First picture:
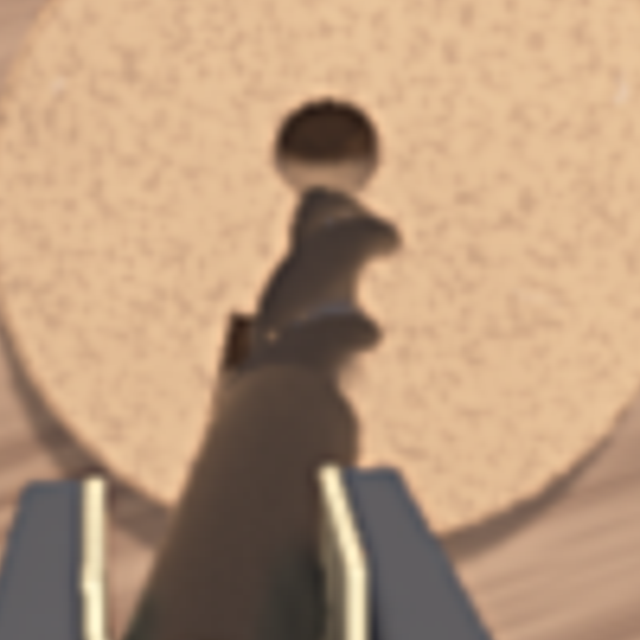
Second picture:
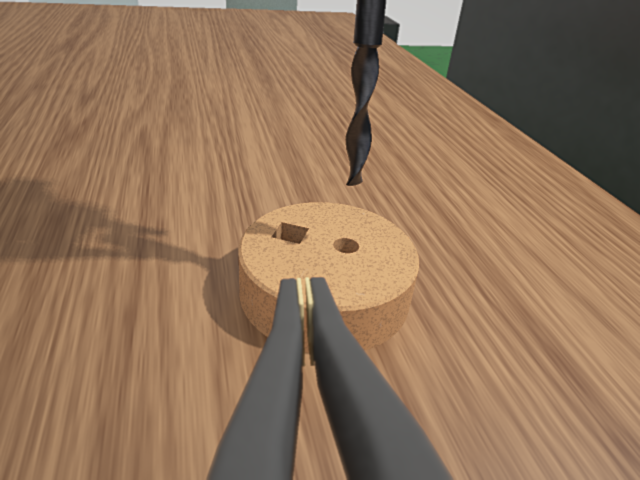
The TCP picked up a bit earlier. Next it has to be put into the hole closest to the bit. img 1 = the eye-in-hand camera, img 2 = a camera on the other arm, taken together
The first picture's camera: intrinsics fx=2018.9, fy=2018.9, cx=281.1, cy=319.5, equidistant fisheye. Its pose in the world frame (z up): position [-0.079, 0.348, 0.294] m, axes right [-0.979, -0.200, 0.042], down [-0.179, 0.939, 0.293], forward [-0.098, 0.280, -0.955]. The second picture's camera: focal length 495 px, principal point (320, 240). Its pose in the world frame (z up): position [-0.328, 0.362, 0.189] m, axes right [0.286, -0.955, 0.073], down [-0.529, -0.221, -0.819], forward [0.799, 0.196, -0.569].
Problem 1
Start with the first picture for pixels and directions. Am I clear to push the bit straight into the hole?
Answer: Not yet. Swing the bit's back end 8.8° to the right, pivoting on its leading end. Then slide it straight in.

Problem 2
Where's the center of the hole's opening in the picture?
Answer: (327, 151)

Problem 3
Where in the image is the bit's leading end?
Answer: (349, 222)

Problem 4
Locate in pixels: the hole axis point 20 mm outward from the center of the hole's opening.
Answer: (337, 185)

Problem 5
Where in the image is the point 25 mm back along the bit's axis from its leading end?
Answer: (329, 289)

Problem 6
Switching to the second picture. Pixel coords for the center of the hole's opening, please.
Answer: (346, 245)

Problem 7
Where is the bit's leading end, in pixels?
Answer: (354, 182)

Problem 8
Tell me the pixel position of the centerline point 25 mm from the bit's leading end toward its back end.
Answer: (359, 133)

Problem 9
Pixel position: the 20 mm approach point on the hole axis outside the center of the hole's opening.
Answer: (350, 214)

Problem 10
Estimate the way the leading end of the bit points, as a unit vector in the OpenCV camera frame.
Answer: [-0.06, 0.90, 0.43]

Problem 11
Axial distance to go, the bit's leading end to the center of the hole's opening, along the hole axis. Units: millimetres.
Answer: 39 mm

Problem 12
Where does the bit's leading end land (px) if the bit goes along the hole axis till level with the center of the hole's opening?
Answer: (346, 245)

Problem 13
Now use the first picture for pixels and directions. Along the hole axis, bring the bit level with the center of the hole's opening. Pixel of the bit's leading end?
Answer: (327, 149)

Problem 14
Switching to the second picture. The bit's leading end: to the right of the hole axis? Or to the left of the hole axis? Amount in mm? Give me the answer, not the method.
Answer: 0 mm

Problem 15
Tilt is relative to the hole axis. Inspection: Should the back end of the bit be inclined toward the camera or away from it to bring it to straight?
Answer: The back end should be inclined 8.8° toward the camera.

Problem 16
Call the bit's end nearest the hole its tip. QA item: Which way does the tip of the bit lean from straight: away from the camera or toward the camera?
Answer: The tip leans 8.8° toward the camera.
